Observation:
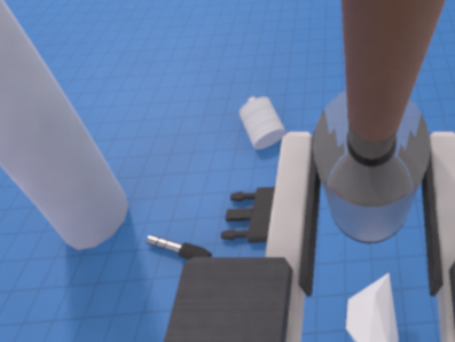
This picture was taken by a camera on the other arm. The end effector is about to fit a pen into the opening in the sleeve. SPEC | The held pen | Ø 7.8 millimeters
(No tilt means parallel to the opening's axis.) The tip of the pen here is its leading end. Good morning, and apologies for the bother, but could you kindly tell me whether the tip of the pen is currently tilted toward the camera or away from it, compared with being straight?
Away
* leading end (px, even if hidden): (371, 134)
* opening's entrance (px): (371, 139)
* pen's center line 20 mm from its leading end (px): (376, 101)
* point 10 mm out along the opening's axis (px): (372, 118)
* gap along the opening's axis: 2.1 mm
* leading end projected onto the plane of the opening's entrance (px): (371, 138)
